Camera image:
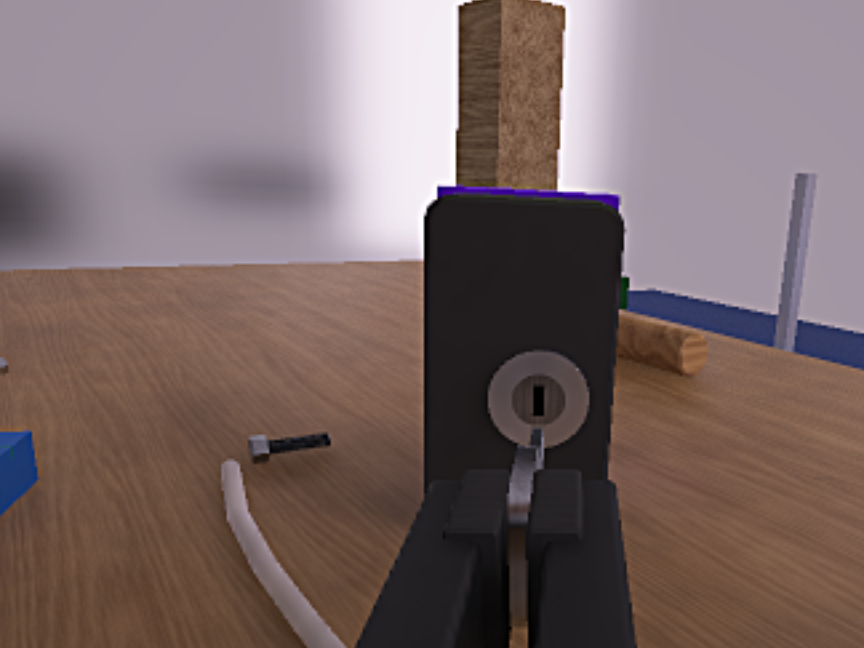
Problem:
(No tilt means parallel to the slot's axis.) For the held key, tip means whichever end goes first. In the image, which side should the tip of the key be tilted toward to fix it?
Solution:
Left
